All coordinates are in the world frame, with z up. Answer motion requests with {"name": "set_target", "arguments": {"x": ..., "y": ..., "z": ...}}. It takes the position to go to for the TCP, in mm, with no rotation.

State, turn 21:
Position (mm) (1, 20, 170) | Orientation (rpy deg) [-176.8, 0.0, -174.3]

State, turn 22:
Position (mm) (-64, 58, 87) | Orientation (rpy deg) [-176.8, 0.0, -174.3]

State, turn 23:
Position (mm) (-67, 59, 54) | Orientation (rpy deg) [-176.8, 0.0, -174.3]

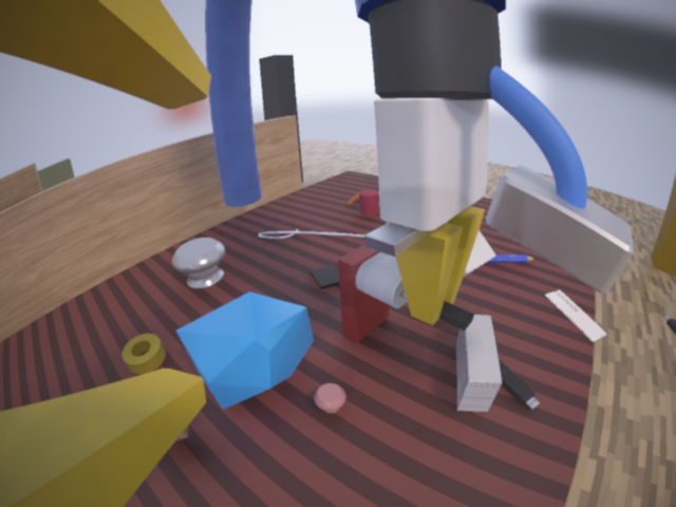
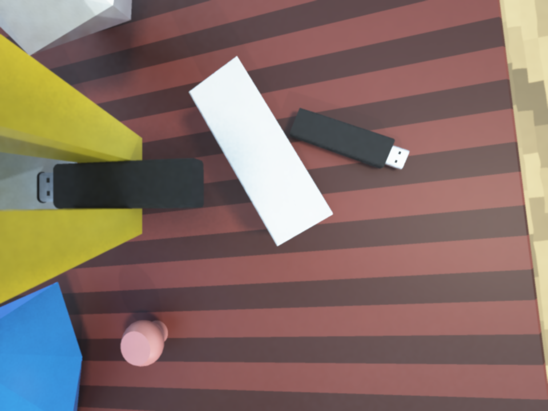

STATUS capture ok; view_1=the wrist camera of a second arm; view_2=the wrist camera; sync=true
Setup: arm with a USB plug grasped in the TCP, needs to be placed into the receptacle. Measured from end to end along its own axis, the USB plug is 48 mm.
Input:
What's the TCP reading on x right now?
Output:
-67 mm
